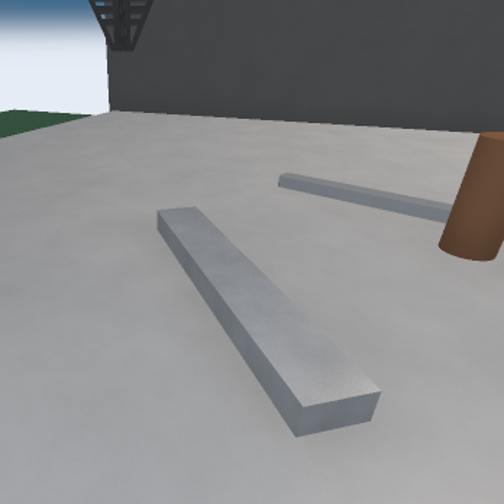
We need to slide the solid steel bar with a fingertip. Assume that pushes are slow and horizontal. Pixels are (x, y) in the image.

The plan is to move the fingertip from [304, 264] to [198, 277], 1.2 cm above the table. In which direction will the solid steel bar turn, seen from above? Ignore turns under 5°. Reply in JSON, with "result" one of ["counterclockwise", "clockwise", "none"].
{"result": "counterclockwise"}
